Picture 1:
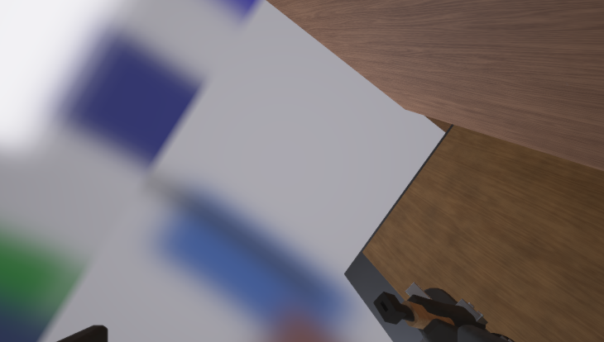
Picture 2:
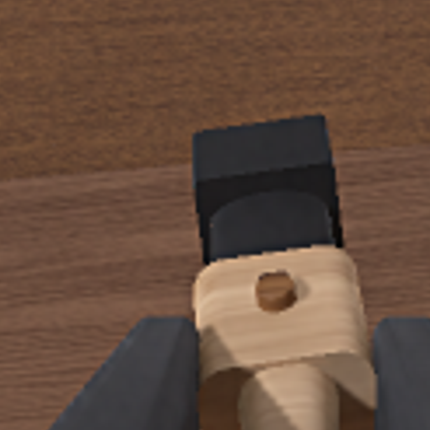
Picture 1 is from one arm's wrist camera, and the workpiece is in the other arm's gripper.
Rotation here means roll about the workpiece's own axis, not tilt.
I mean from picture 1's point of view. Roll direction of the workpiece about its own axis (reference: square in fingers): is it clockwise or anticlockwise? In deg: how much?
Clockwise, 7°
